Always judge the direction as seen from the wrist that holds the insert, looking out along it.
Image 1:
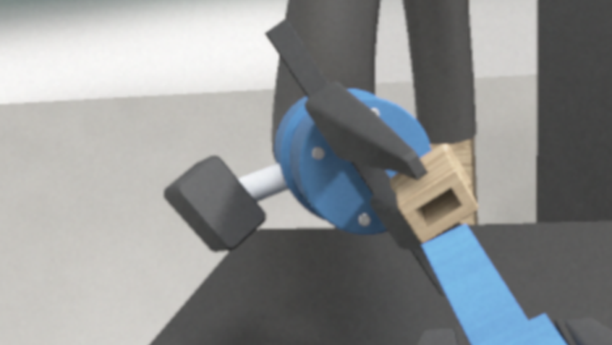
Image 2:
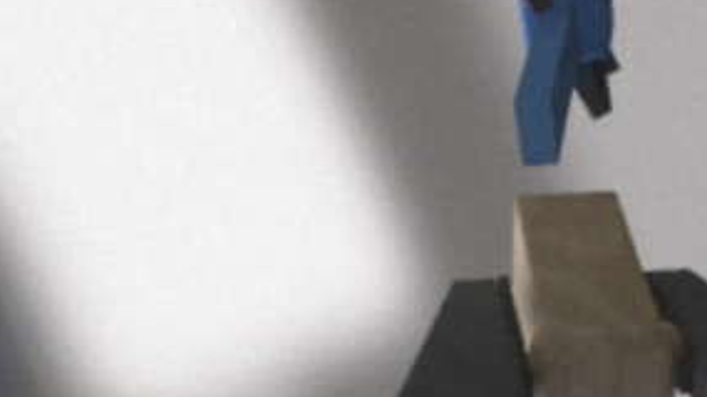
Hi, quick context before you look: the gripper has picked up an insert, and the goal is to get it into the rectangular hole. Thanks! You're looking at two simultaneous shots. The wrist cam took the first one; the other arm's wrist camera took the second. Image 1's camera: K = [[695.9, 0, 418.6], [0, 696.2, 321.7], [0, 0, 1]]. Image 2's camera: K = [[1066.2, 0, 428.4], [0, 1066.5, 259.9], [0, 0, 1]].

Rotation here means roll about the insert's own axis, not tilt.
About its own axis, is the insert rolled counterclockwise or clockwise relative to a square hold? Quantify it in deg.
19° counterclockwise
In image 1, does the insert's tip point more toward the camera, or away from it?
Away
